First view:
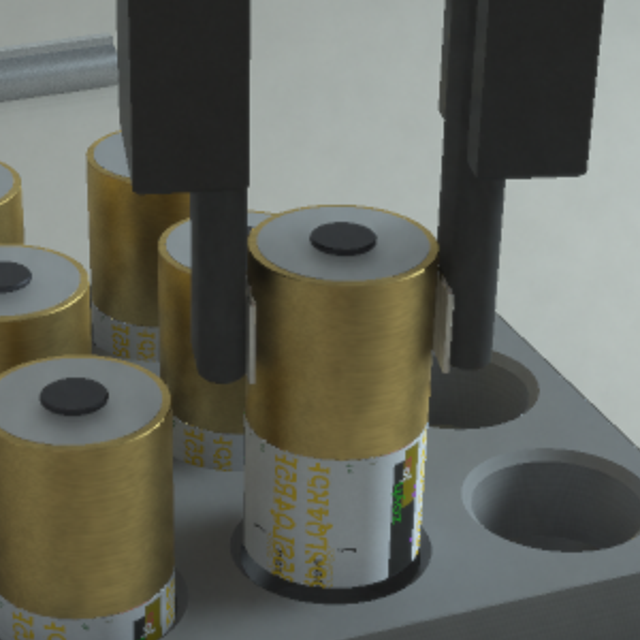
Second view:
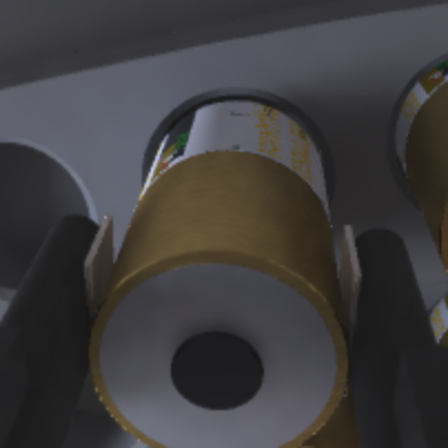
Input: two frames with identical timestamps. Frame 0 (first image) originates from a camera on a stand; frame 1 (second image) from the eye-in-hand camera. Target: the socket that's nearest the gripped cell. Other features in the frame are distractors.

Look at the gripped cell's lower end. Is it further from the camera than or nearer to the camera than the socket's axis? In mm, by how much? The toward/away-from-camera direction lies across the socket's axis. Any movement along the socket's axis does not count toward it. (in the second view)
nearer, 0.4 mm
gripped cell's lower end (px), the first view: x=331, y=538
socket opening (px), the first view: x=330, y=545
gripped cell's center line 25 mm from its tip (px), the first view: x=335, y=423
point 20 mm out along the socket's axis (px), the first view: x=333, y=454
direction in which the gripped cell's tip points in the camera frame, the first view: [-0.03, 0.86, 0.51]
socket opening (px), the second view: x=238, y=181
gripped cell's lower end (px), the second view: x=237, y=183
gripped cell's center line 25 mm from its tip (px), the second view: x=231, y=240
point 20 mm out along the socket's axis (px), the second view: x=233, y=225
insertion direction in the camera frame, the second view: [0.00, -0.42, 0.91]
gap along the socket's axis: 1.8 mm
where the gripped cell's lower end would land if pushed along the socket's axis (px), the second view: x=238, y=179
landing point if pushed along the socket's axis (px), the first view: x=331, y=547
